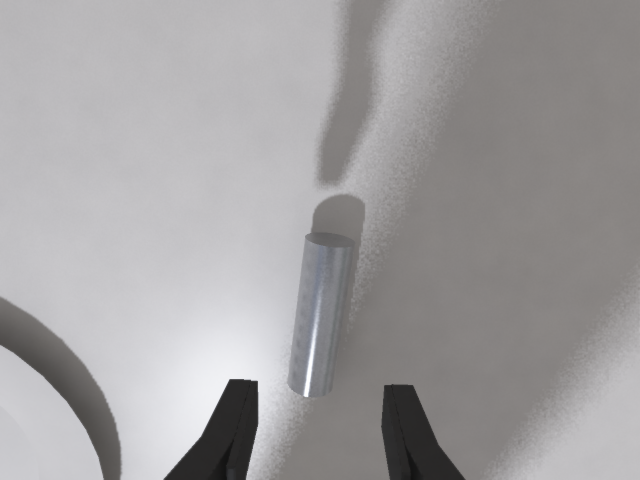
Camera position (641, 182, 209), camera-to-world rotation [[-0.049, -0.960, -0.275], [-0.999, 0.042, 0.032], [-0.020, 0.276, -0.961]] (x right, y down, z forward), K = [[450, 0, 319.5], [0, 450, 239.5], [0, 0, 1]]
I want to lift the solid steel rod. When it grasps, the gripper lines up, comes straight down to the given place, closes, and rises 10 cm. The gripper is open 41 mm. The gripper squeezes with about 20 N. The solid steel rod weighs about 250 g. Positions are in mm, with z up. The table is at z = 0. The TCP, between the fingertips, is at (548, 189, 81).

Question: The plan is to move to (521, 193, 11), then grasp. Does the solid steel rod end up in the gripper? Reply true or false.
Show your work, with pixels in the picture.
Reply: Open fingertips: (277, 361) and (360, 363)
Their height above the table: 11 mm
Way in: clear.
The fingers overlap it by 12 mm from their tips.
Width at the pads: 23 mm
Once gripped, the pads press on it head-on.
Weight: about 250 g
Center of mass: (319, 314), 27 mm horizontally from the middle of where it's gripped
The pads can hold that.
Answer: true

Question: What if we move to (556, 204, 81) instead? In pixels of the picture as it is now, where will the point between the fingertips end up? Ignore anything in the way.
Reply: (274, 382)

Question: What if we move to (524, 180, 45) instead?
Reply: (346, 398)

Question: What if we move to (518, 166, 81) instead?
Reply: (389, 474)

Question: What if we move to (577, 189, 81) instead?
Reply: (315, 323)

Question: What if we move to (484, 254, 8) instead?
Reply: (207, 424)

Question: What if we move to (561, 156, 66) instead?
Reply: (412, 342)

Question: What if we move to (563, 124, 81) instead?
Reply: (522, 355)
